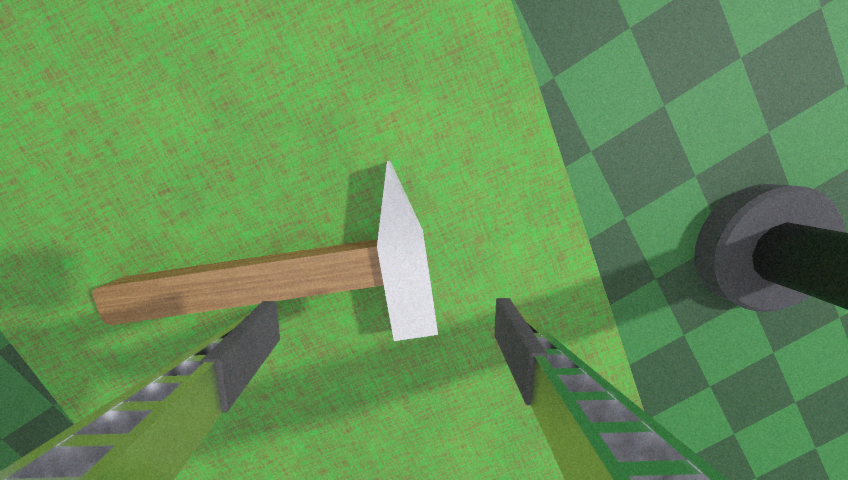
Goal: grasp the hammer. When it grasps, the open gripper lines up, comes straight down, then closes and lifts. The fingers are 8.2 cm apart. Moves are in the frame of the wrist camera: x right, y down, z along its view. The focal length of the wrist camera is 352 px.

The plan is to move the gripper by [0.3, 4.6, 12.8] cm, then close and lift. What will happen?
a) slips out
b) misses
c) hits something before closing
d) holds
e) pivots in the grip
b
